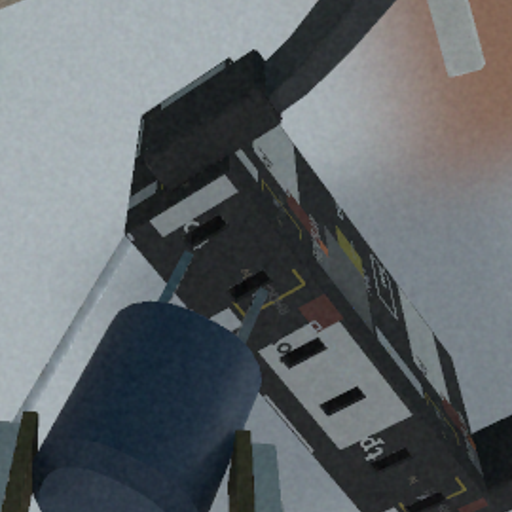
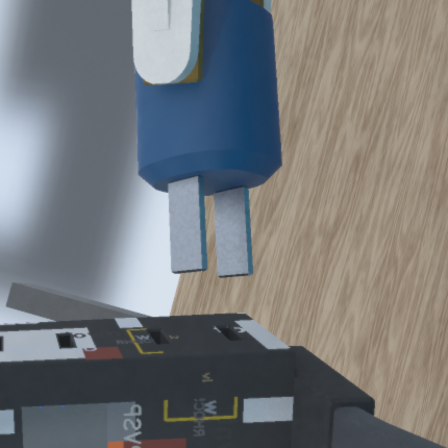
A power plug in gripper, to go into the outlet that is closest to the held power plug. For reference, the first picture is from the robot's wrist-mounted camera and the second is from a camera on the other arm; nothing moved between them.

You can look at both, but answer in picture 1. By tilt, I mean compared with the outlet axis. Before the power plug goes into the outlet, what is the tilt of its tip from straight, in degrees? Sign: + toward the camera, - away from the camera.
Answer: +9°

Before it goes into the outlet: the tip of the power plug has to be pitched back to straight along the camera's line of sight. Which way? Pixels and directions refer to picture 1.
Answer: Away from the lens

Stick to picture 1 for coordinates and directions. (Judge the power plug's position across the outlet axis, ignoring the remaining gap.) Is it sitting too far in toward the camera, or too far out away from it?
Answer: Too far in toward the camera

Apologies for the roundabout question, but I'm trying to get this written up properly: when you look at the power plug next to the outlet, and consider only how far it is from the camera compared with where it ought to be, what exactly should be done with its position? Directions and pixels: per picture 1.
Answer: Move it farther from the camera

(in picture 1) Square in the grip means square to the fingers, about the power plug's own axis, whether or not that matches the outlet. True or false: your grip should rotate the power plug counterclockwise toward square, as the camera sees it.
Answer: True

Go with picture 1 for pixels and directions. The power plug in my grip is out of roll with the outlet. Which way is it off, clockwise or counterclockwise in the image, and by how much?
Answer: Counterclockwise, by 35°.

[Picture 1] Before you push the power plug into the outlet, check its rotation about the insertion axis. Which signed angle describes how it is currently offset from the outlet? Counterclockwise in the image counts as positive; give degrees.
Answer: +35°

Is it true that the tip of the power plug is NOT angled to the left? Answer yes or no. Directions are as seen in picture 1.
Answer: yes

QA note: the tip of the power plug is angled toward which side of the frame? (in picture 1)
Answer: Right
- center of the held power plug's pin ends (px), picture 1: [220, 282]
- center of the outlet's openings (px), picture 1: [227, 259]
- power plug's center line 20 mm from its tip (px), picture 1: [177, 371]
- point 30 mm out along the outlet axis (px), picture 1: [227, 370]
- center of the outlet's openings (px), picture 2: [194, 334]
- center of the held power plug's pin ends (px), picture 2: [212, 274]
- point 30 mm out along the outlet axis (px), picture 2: [197, 164]
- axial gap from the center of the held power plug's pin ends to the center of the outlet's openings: 11 mm
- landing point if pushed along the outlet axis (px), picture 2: [211, 334]
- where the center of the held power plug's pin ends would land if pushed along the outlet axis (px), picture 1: [221, 245]

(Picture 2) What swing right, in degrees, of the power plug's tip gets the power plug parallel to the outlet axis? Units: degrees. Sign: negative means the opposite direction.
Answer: -4

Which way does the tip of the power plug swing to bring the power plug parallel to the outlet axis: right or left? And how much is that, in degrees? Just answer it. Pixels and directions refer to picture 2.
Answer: 4 deg left
